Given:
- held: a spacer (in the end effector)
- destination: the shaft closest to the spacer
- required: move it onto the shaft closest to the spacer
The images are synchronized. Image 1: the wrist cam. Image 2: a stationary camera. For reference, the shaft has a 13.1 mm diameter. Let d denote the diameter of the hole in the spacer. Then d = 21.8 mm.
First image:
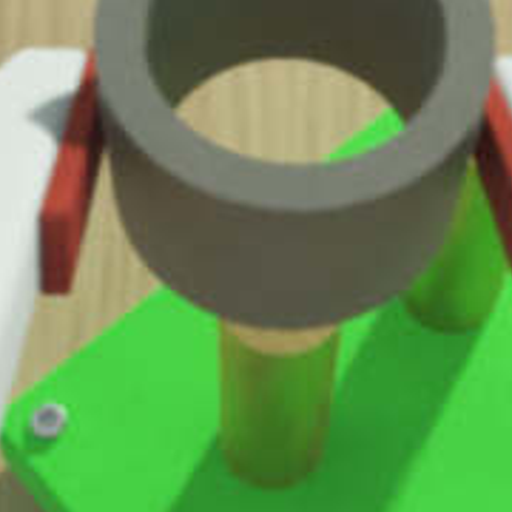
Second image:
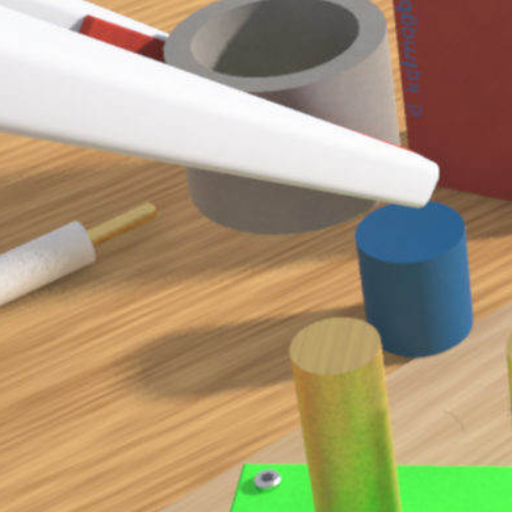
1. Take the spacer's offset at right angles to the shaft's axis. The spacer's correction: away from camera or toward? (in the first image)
Away from the camera.
